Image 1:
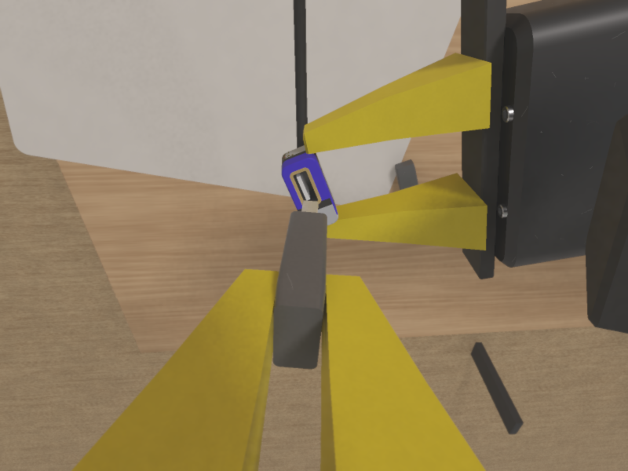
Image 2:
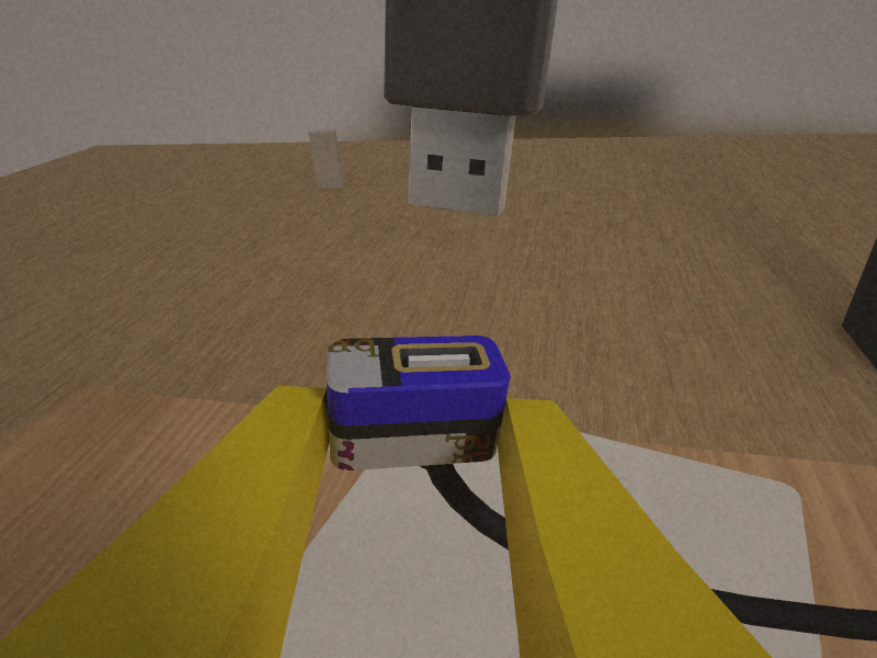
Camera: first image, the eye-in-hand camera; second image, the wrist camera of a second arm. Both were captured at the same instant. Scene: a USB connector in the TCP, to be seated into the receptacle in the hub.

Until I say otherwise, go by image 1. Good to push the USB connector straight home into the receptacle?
No. Swing the USB connector's tail end 6 deg right, pivoting on its tip. Twist it 25 deg counterclockwise, as seen from its tail end. Then push it straight in.
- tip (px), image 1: (309, 218)
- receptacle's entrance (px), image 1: (305, 188)
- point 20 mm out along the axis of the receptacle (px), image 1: (308, 213)
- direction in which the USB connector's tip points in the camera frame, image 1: [0.04, -0.52, 0.85]
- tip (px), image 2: (456, 207)
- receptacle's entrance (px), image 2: (440, 356)
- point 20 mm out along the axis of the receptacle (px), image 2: (452, 235)
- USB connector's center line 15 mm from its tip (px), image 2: (466, 80)
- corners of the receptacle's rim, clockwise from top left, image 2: (398, 348), (476, 346), (483, 365), (401, 367)
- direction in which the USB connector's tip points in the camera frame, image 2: [-0.07, 0.89, 0.44]
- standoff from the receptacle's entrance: 24 mm
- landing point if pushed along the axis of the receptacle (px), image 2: (441, 357)
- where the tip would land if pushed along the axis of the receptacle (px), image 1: (305, 187)
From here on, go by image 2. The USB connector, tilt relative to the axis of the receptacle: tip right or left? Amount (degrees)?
right, 1 deg
